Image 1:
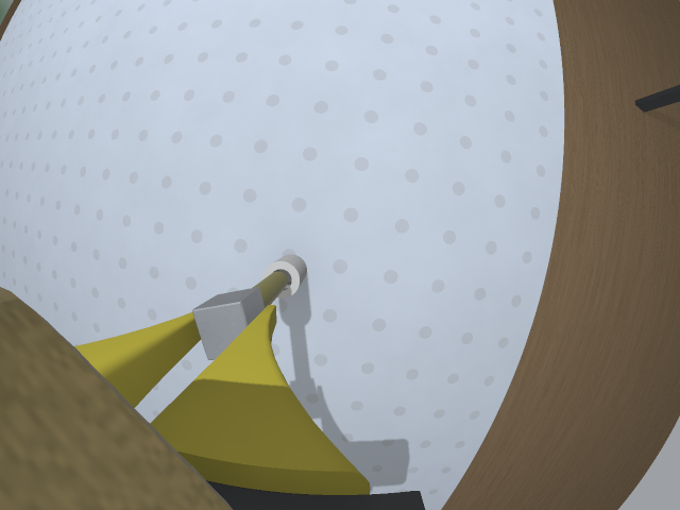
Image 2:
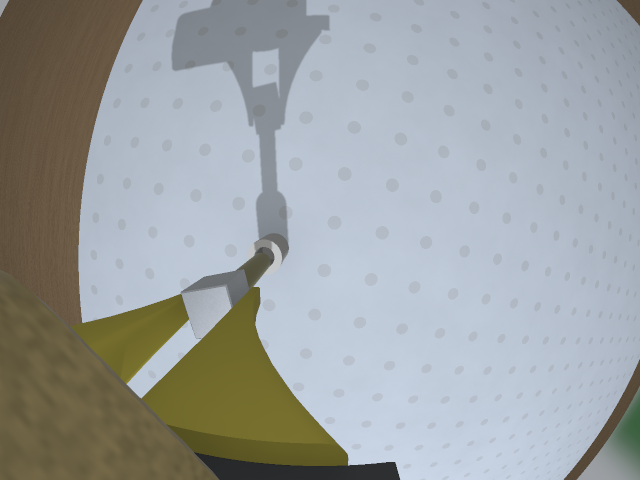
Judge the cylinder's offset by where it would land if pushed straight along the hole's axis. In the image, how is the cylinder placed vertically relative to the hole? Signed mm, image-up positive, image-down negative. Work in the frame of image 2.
-1.1 mm
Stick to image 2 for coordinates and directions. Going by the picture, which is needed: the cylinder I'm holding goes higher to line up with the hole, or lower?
higher
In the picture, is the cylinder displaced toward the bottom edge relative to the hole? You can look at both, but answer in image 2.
Yes
